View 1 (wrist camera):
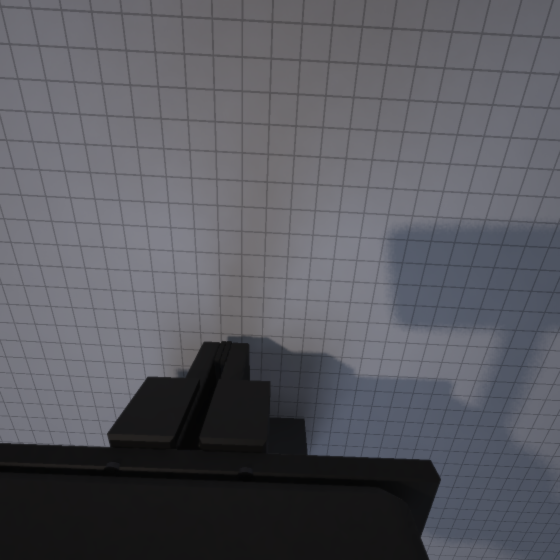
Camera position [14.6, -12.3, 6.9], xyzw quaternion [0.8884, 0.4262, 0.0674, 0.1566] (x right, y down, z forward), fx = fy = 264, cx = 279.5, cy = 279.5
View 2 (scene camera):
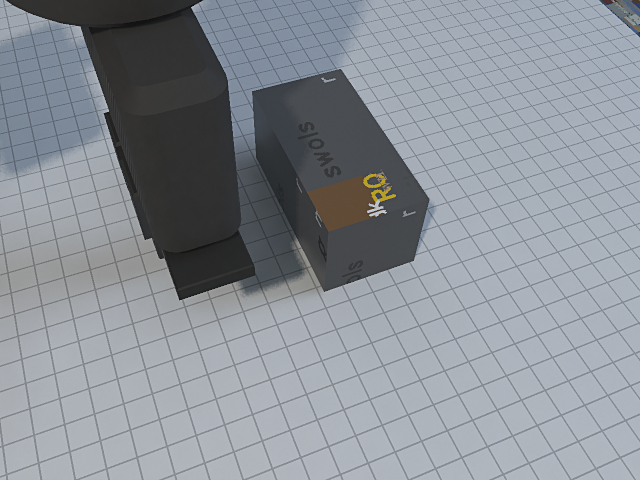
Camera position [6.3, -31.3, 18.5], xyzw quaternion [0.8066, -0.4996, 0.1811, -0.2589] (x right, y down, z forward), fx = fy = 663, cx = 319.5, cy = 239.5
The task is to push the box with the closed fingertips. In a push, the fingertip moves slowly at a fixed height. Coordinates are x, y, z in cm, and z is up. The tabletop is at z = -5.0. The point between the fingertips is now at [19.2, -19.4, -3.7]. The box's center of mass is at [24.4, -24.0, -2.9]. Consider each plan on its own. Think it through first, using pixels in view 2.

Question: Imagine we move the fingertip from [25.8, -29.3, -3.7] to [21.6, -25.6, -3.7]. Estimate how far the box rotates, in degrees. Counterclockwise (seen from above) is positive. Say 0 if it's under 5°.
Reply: Center of mass: [332, 175]
Path: [454, 208] to [339, 246]
Looking along the push, its line passes 3.1 cm left of the center of mass.
Pushing on the left turns it clockwise.
Answer: -45

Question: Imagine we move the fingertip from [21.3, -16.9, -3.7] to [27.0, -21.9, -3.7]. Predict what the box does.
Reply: Center of mass: [332, 175]
Path: [159, 178] to [315, 135]
Looking along the push, its line passes 3.3 cm left of the center of mass.
Pushing on the left turns it clockwise.
Answer: It slides, and turns clockwise by about 40° (seen from above).

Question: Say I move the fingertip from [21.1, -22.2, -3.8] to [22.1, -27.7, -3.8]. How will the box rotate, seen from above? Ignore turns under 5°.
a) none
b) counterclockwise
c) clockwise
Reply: Center of mass: [332, 175]
Path: [261, 227] to [389, 257]
Looking along the push, its line passes 2.9 cm right of the center of mass.
Pushing on the right turns it counterclockwise.
Answer: b

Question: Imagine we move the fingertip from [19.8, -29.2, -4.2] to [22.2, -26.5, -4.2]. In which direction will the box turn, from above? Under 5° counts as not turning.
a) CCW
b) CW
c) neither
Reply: Center of mass: [332, 175]
Path: [402, 320] to [363, 250]
The line of the push goes through the center of mass.
That leaves almost no lever to turn it.
Answer: c

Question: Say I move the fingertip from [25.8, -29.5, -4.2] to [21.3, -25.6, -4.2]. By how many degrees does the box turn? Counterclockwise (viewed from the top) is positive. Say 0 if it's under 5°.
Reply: Center of mass: [332, 175]
Path: [457, 218] to [335, 258]
Looking along the push, its line passes 3.3 cm left of the center of mass.
Pushing on the left turns it clockwise.
Answer: -49
